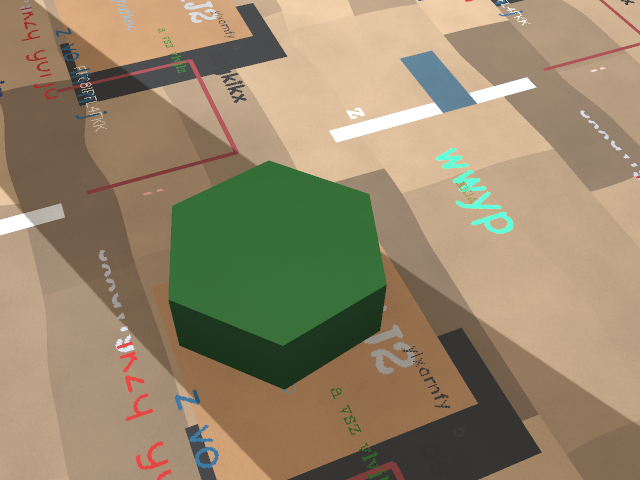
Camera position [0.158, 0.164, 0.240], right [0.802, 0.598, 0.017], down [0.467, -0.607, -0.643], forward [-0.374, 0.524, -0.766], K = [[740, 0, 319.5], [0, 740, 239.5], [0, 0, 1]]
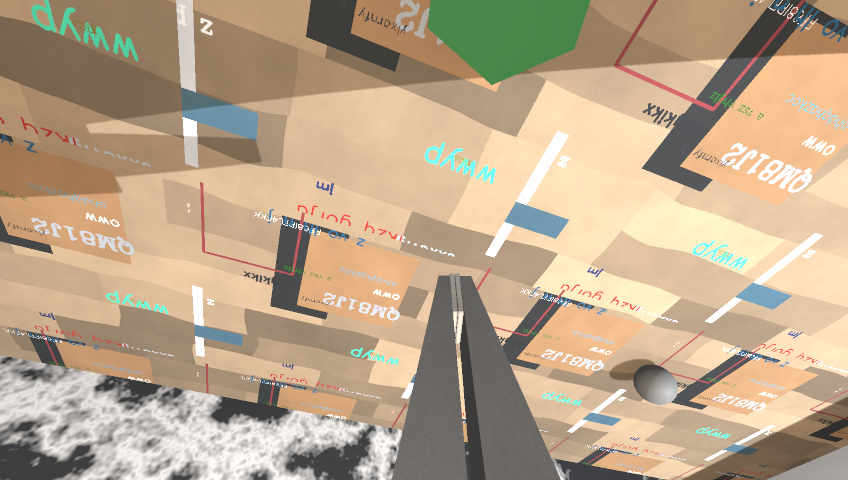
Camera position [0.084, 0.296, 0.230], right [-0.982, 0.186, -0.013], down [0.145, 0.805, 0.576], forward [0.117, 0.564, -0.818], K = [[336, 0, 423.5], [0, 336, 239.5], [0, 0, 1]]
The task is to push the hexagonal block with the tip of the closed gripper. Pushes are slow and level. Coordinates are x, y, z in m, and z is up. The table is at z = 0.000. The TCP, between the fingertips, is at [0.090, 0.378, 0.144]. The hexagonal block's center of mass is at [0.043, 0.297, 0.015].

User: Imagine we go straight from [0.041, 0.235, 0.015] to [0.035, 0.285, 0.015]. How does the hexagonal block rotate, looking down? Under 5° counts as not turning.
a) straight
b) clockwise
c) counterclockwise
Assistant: b
